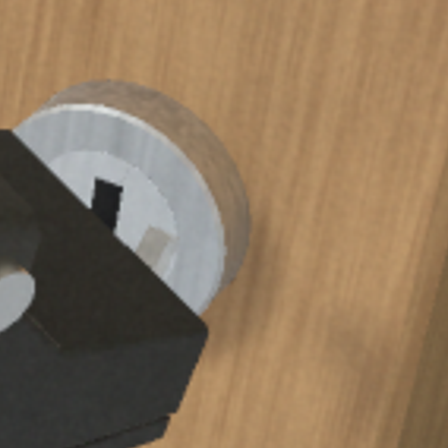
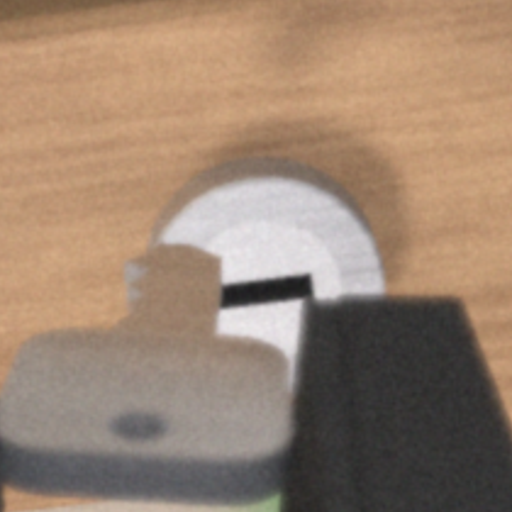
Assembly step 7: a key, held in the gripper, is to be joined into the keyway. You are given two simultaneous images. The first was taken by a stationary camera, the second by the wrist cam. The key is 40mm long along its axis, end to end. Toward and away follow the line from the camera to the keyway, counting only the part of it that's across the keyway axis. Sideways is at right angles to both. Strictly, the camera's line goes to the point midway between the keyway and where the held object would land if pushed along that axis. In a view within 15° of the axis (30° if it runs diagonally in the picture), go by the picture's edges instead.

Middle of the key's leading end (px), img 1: [164, 244]
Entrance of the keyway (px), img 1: [102, 225]
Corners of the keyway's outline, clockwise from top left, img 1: [96, 176], [123, 186], [108, 274], [81, 263]
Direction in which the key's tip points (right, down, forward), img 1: [0.45, -0.39, 0.81]
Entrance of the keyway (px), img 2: [265, 291]
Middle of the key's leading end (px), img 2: [174, 254]
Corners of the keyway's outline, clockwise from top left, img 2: [215, 284], [311, 272], [314, 297], [219, 310]
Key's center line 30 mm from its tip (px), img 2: [146, 407]
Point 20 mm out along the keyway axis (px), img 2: [283, 401]
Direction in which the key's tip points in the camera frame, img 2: [0.08, -0.15, 0.99]
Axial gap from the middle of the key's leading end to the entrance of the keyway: 10.3 mm
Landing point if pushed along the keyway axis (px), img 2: [173, 207]
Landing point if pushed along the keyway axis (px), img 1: [217, 192]
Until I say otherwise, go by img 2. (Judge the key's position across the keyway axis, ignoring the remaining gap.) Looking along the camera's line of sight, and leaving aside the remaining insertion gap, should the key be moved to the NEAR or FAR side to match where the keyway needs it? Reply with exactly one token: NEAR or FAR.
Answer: FAR
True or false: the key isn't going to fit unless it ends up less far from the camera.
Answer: False
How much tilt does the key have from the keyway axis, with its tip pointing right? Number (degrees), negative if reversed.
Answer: 3.8
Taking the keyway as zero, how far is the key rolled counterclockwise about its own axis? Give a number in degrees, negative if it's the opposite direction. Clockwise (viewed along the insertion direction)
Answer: -8.8
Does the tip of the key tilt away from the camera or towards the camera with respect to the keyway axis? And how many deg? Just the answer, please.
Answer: Away, 5.8 degrees
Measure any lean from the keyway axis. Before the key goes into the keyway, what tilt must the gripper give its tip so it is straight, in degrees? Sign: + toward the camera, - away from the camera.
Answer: +5.8°
